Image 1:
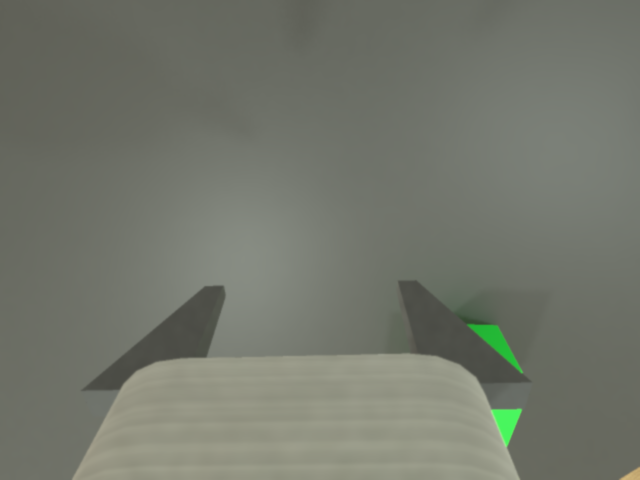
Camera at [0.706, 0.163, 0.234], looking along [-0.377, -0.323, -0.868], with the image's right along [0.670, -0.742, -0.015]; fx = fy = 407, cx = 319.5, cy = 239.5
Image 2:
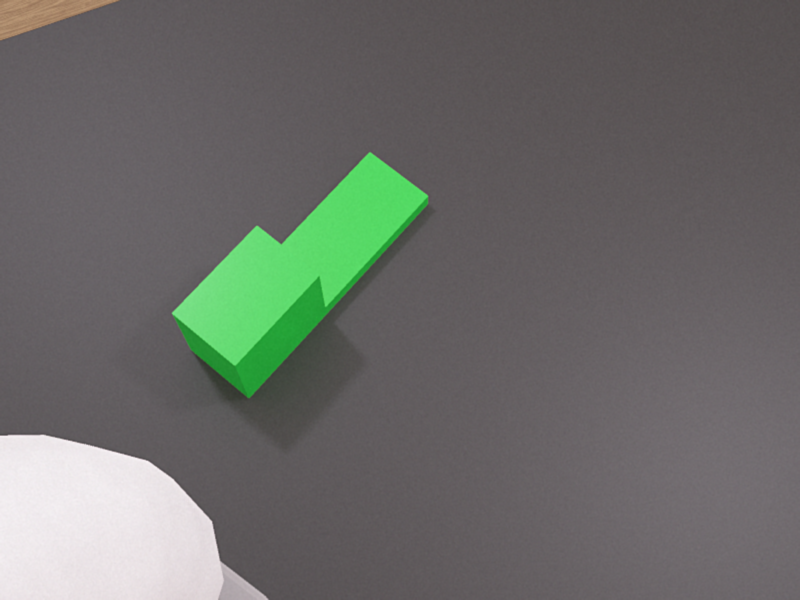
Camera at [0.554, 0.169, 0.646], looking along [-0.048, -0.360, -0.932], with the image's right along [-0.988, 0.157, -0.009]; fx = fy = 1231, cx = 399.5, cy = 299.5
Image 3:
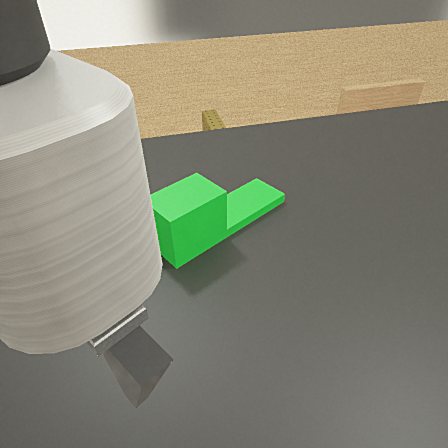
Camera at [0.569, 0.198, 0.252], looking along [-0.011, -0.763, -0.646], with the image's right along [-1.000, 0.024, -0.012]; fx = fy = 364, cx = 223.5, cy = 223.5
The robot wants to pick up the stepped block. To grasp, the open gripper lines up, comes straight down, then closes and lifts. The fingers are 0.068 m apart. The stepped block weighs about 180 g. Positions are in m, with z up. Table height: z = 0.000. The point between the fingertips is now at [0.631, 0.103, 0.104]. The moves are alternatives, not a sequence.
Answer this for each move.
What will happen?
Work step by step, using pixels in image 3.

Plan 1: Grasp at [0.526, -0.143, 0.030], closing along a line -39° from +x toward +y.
Open fingertips: [232, 167] and [283, 187]
Their height above the table: 0.030 m
Way in: clear.
Between the pads: nothing. They close 0.019 m short of it.
Answer: The fingers miss it, and close on air.

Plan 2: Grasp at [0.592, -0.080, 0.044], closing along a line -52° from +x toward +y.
Open fingertips: [175, 187] and [216, 220]
Their height above the table: 0.044 m
Way in: clear.
The fingers overlap it by 0.013 m from their tips.
Width at the pads: 0.044 m
Once gripped, the pads press on it head-on.
Weight: about 180 g
Center of mass: [199, 216], 0.006 m horizontally from the middle of where it's gripped
The pads can hold that.
Answer: It's held firmly, and lifts cleanly.

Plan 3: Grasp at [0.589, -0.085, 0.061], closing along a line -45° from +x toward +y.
Open fingertips: [173, 171] and [223, 199]
Their height above the table: 0.061 m
Way in: clear.
Between the pads: nothing. They close 0.004 m short of it.
Answer: The fingers miss it, and close on air.

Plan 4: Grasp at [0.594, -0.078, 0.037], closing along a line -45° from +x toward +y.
Open fingertips: [170, 196] and [218, 226]
Their height above the table: 0.037 m
Way in: clear.
The fingers overlap it by 0.020 m from their tips.
Width at the pads: 0.044 m
Once gripped, the pads press on it head-on.
Weight: about 180 g
Center of mass: [199, 216], 0.009 m horizontally from the middle of where it's gripped
The pads can hold that.
Answer: It's held firmly, and lifts cleanly.

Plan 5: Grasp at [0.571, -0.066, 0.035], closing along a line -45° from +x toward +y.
Open fingertips: [192, 203] and [244, 235]
Their height above the table: 0.035 m
Way in: a finger hits the stepped block at [185, 184].
Answer: A finger hits the stepped block on the way in.
